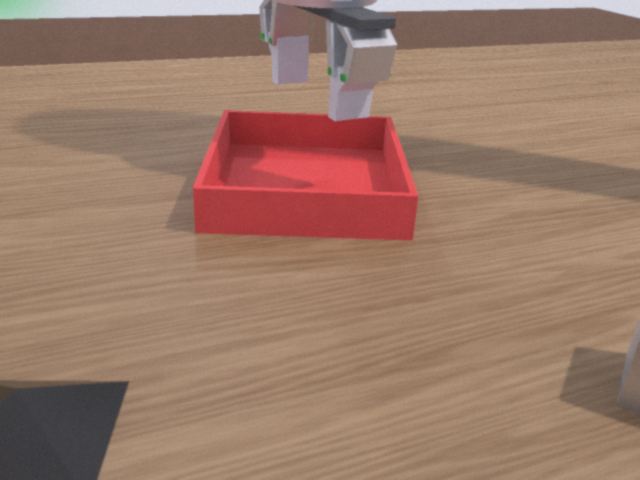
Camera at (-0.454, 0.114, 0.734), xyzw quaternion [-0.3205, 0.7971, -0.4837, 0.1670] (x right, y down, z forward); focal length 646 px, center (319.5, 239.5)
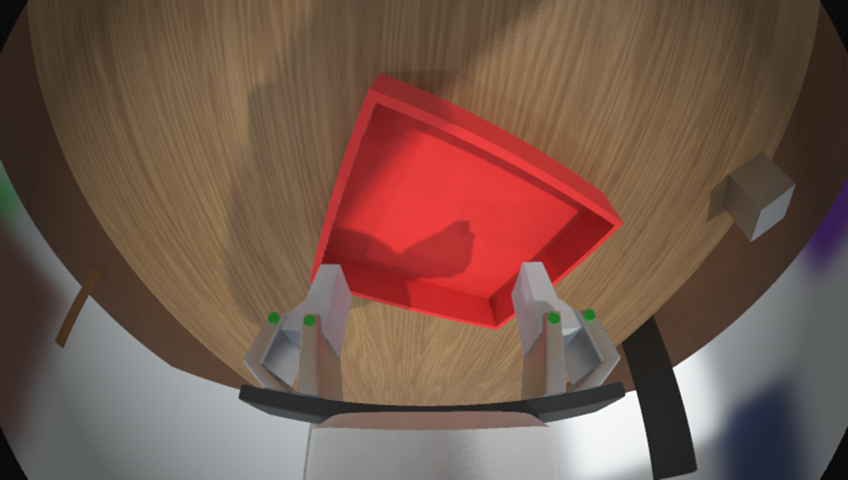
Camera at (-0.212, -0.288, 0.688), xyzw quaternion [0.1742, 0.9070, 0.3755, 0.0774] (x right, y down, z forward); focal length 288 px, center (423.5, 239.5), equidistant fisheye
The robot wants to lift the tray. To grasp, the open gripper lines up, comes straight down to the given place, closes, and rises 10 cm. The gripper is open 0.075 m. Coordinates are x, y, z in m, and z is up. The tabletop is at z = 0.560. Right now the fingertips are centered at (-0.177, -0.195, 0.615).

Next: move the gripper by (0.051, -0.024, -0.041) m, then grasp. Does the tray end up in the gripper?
Yes.

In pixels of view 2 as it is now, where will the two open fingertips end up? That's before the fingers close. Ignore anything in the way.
(268, 216) and (395, 212)

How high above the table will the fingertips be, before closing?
0.014 m

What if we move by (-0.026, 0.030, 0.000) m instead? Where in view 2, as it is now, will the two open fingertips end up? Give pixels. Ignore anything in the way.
(425, 305) and (570, 299)

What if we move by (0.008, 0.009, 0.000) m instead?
(342, 295) and (502, 294)

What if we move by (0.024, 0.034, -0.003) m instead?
(345, 319) and (480, 320)

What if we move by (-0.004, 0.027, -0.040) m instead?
(390, 252) and (516, 250)

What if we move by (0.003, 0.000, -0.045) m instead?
(358, 216) and (494, 214)

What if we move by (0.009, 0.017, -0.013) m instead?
(354, 283) and (499, 282)

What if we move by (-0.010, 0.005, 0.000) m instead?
(370, 283) and (538, 280)
